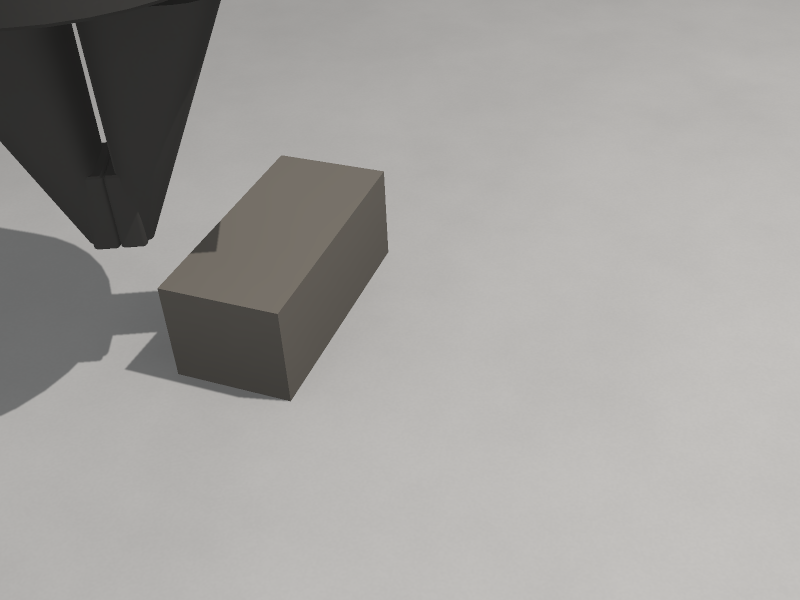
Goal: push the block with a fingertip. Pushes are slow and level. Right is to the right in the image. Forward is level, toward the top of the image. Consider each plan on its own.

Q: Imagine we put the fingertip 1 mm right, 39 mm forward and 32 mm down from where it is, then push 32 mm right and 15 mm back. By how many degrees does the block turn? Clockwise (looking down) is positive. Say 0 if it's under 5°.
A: 35

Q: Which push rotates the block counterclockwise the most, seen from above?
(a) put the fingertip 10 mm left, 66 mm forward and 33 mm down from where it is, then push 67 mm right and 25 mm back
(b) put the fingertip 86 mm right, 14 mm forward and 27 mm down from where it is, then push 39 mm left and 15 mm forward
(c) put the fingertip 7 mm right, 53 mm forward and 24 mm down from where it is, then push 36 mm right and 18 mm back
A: (b)

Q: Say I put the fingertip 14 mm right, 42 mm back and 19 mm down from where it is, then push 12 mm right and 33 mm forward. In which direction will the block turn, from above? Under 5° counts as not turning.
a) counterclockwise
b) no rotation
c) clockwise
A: b

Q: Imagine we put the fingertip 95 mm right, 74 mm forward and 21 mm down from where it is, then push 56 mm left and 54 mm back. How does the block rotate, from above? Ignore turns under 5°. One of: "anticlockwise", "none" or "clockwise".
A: none

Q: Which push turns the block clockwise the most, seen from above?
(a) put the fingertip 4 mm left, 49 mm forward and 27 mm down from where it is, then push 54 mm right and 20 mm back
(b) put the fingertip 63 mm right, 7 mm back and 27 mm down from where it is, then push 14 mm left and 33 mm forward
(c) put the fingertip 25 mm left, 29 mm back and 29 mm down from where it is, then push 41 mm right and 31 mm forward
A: (a)

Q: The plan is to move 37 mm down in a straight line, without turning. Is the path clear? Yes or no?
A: No
